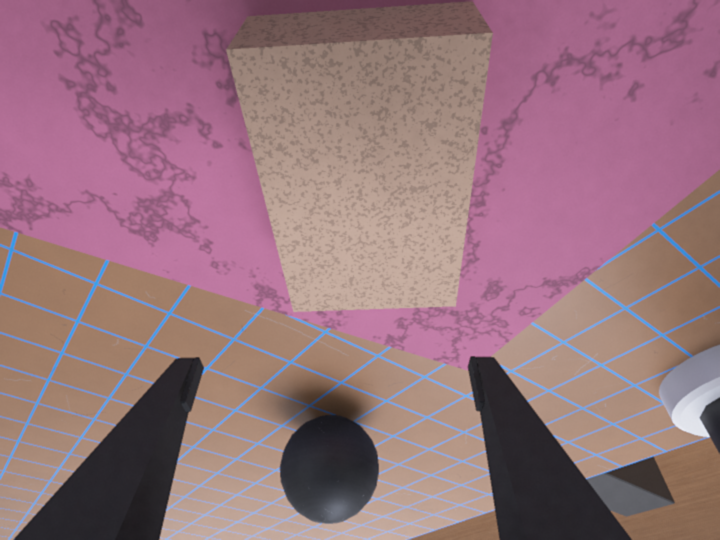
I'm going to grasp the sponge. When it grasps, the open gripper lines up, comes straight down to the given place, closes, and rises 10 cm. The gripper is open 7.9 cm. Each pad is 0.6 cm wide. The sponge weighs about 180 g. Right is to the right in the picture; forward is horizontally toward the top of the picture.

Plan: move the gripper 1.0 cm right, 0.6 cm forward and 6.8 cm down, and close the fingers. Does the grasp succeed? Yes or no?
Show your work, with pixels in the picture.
Open fingertips: [268, 208] and [468, 206]
Their height above the table: 1.2 cm
Way in: clear.
The fingers overlap it by 1.8 cm from their tips.
Width at the pads: 6.9 cm
Once gripped, the pads press on it head-on.
Weight: about 180 g
Center of mass: [367, 183], 1.3 cm horizontally from the middle of where it's gripped
The pads can hold that.
Answer: Yes

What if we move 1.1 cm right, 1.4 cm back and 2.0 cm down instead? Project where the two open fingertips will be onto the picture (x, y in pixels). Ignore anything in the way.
[258, 335] and [483, 334]

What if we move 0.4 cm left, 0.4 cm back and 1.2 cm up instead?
[180, 406] and [458, 405]

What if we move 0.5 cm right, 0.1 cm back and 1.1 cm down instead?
[228, 334] and [478, 333]

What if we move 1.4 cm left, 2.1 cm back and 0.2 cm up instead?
[175, 402] and [416, 401]
